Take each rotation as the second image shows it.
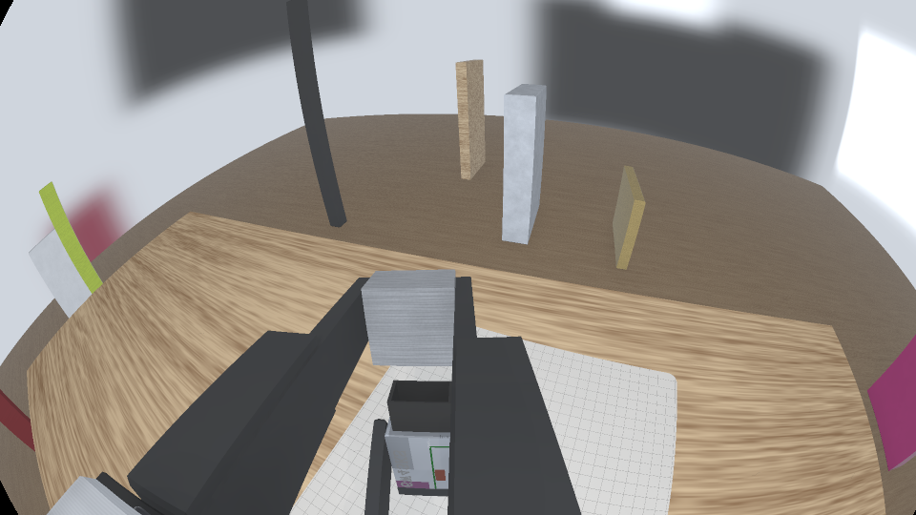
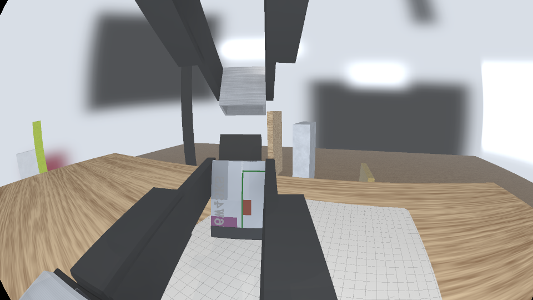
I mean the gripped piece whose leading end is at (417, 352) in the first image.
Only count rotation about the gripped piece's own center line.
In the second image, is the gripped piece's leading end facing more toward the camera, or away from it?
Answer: Toward
